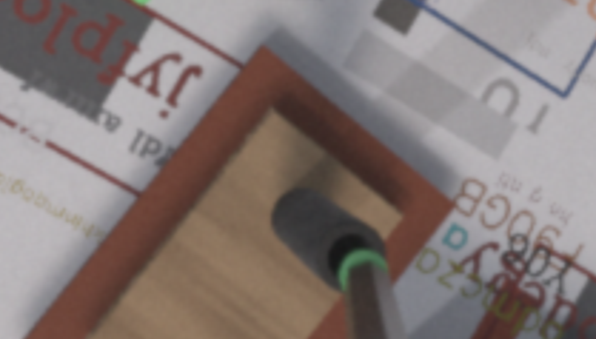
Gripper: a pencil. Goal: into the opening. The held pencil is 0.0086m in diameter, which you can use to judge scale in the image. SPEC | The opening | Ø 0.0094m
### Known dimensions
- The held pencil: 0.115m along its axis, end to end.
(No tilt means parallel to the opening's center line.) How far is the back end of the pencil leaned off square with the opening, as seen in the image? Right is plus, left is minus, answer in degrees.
-12°
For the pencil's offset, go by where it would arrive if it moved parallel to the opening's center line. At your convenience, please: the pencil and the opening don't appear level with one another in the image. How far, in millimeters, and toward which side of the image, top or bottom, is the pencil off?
Toward the bottom, 1 mm
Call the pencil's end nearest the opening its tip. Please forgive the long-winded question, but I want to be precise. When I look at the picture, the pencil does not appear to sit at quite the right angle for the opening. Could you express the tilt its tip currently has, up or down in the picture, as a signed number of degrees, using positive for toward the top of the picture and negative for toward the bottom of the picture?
-2°
